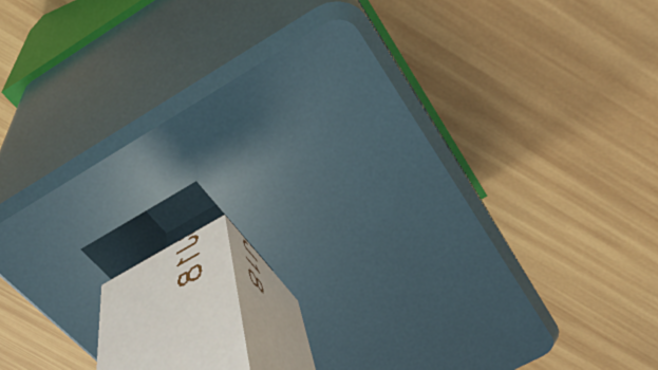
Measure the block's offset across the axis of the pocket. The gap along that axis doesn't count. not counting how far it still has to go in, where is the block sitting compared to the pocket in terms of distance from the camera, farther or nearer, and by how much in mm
nearer, 12.3 mm
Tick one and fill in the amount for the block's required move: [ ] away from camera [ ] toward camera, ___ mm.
Away from camera, 12.3 mm
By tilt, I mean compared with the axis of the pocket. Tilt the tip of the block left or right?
Right
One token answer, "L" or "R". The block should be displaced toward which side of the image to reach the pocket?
L
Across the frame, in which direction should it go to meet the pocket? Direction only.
left
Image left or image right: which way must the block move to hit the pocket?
Image left
